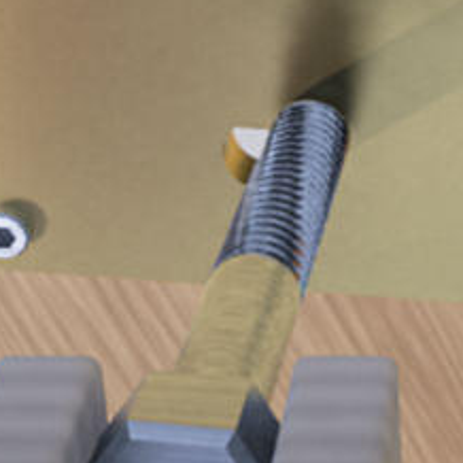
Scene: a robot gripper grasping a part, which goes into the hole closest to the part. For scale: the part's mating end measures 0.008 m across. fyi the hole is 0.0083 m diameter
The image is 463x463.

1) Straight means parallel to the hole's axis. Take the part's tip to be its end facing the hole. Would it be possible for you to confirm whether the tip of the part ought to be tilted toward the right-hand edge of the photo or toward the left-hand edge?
It ought to be tilted toward the left-hand edge.
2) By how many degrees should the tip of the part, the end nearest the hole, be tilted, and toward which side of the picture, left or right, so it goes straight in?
2° to the left
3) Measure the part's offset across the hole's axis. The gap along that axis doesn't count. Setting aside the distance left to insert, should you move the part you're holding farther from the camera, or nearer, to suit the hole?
Farther
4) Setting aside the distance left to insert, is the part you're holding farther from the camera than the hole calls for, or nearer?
Nearer
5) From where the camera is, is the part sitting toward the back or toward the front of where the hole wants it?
front
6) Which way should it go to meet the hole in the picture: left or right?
Left
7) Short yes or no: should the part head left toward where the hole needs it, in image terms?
Yes
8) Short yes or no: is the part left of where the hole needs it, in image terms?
No
